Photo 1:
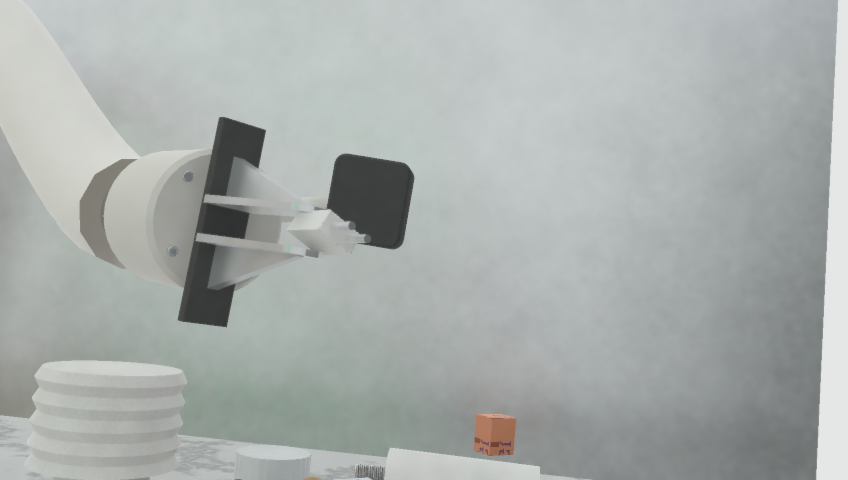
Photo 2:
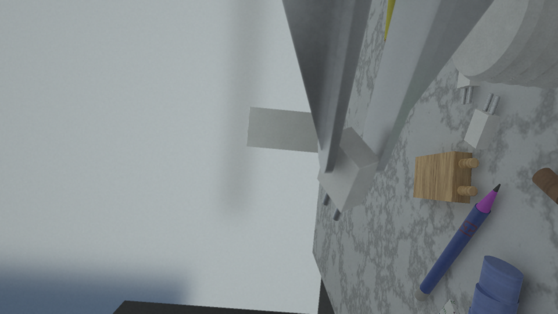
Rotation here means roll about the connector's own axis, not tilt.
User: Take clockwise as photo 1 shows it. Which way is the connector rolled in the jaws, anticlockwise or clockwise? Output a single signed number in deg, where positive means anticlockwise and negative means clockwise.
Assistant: -25
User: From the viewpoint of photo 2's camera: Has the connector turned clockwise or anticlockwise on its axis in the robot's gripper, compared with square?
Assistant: Anticlockwise
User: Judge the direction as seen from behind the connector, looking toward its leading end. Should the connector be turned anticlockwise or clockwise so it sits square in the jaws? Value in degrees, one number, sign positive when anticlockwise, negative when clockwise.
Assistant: -25
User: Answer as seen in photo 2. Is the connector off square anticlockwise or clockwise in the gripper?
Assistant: Anticlockwise
